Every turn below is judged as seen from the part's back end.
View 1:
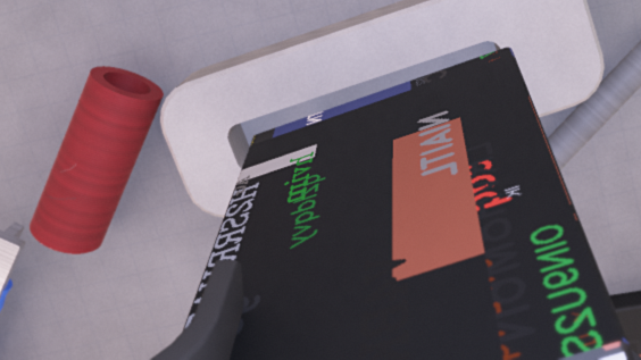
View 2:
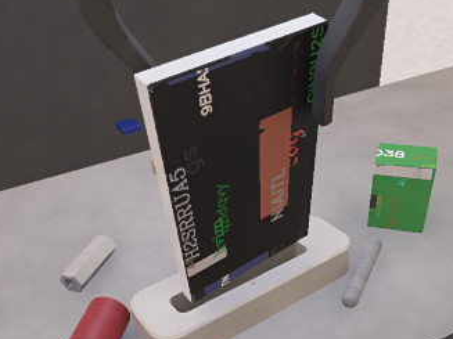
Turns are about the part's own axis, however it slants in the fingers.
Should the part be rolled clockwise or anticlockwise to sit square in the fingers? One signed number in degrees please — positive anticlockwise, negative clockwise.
-21

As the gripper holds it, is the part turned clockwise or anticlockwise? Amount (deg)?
21° anticlockwise

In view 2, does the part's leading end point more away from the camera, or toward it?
away
